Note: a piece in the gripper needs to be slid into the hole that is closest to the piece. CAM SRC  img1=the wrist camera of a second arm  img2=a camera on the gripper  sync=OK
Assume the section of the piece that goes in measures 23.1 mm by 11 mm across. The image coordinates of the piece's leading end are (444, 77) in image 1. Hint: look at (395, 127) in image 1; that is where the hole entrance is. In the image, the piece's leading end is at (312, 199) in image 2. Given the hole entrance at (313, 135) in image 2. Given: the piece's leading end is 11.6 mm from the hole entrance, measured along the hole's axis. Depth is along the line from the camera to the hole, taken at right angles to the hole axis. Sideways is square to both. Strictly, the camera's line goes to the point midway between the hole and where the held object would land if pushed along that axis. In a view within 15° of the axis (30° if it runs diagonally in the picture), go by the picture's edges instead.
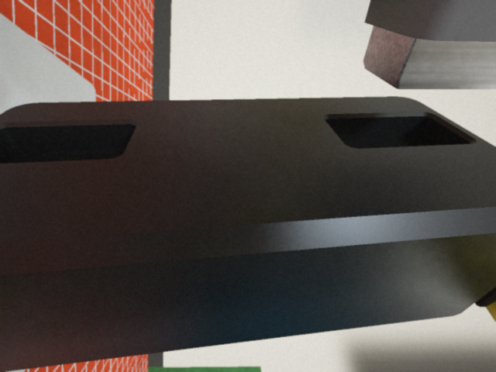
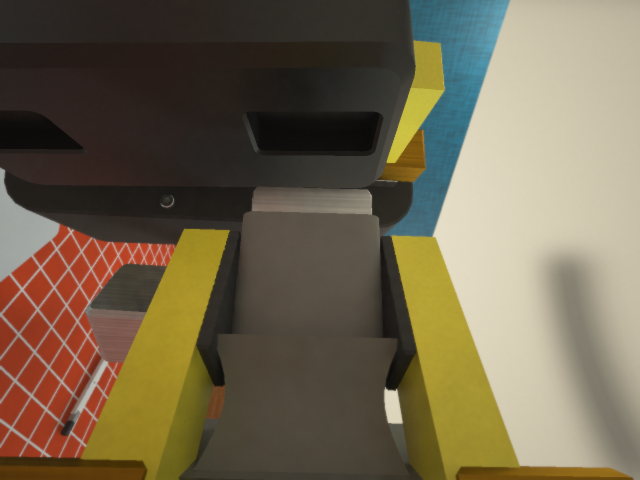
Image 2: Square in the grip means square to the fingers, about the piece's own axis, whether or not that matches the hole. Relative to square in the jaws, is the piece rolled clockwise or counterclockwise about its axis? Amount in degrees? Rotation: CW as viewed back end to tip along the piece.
1° counterclockwise

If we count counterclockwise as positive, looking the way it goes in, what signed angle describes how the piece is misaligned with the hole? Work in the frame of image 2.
-2°

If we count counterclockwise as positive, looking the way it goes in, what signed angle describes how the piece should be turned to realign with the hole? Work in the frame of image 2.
2°

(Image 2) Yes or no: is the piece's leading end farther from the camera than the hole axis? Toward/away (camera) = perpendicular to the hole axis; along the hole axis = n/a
Yes

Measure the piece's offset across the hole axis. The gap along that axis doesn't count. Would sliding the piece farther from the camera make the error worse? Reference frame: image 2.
Yes

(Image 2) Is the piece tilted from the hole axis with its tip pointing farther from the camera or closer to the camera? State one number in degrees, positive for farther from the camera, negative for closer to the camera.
0
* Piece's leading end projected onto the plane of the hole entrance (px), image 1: (412, 142)
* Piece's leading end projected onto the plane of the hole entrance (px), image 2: (313, 151)
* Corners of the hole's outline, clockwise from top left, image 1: (324, 115), (429, 112), (476, 141), (350, 146)
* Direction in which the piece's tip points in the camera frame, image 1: [-0.03, 0.77, 0.63]
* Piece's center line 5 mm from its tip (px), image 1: (462, 42)
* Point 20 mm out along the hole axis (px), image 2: (310, 227)

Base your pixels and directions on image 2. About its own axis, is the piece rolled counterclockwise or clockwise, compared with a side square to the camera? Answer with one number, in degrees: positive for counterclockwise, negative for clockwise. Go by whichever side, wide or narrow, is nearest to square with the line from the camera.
1
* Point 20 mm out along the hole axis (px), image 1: (447, 9)

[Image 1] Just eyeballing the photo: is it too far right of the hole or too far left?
It's too far right.
